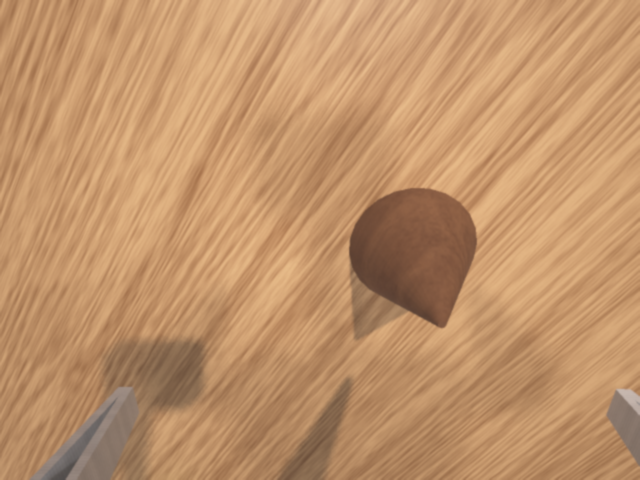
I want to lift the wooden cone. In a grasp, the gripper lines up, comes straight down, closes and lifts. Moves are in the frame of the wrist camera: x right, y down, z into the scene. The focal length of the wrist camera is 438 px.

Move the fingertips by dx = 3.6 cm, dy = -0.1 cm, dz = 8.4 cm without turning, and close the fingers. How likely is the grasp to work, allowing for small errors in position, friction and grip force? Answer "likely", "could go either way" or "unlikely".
unlikely
